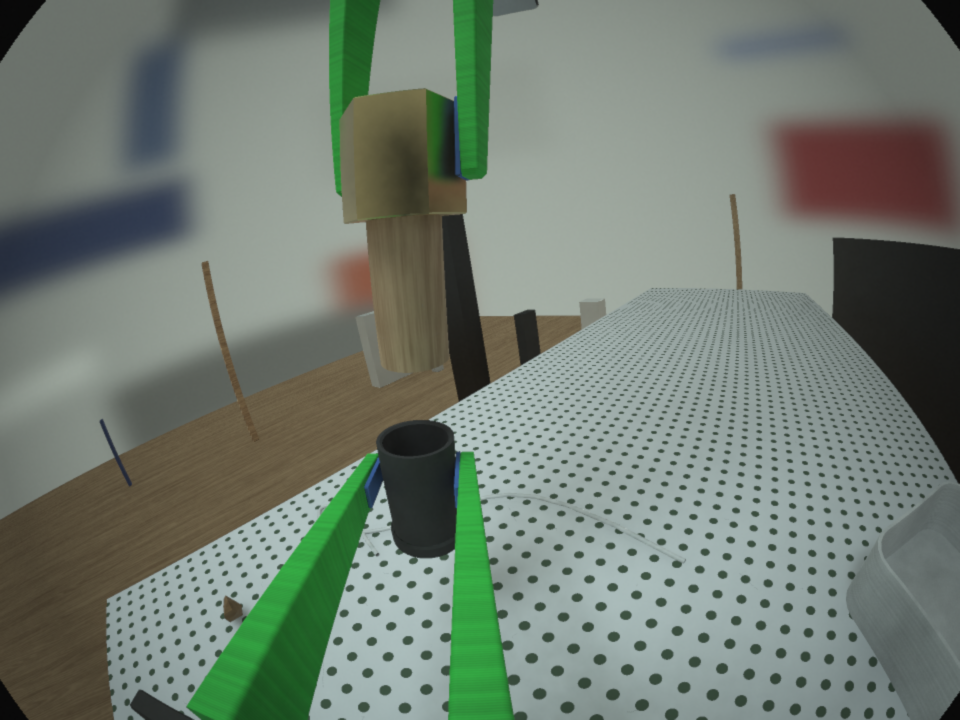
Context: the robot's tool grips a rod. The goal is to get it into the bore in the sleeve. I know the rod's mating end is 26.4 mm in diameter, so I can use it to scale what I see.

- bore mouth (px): (414,437)
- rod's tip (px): (414,358)
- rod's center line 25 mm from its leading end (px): (408,294)
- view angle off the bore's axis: 61°
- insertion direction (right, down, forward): [0.03, 0.95, 0.32]
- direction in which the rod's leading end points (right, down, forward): [0.03, 0.91, 0.40]

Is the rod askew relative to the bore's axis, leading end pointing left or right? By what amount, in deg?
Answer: 1° right

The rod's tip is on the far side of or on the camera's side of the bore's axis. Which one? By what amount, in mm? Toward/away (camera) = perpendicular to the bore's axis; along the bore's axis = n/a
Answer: 5 mm to the far side

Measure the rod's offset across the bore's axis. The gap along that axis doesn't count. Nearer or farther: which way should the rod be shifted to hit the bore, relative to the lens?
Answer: Nearer

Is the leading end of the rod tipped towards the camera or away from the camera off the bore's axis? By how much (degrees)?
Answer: 5° away

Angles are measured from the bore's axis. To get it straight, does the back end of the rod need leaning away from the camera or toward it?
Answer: Away from the camera
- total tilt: 5°
